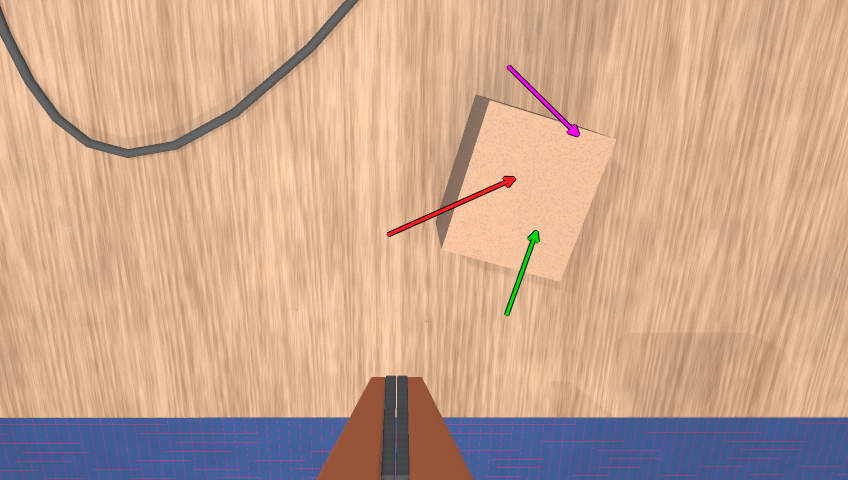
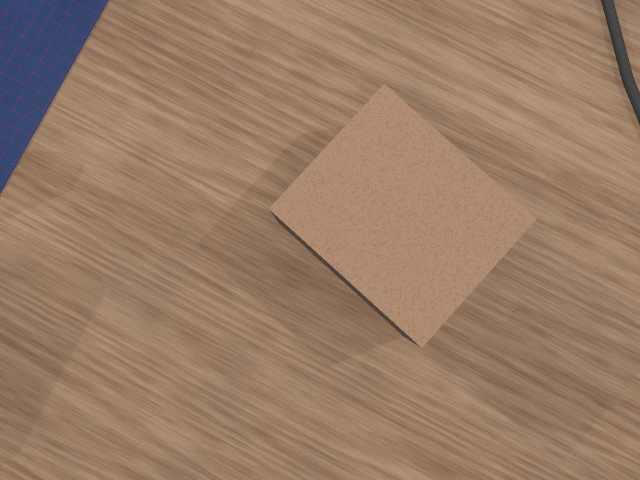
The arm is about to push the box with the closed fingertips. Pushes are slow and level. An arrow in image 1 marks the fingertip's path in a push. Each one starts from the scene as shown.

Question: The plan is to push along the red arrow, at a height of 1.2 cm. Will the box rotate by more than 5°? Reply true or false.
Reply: true

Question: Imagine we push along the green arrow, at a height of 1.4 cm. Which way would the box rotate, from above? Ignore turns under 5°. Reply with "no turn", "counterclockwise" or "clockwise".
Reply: counterclockwise
